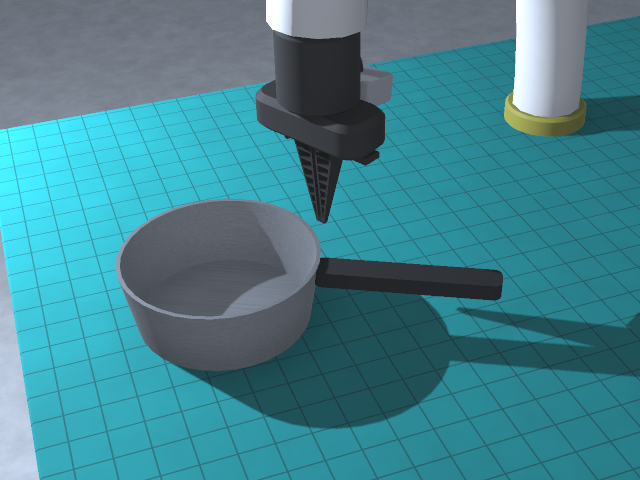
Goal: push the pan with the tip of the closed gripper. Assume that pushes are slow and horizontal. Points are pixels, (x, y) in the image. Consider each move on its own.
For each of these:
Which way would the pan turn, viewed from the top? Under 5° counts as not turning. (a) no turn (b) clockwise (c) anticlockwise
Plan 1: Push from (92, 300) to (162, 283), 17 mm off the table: b
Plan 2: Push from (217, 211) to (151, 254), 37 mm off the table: c
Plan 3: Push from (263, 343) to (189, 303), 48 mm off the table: b
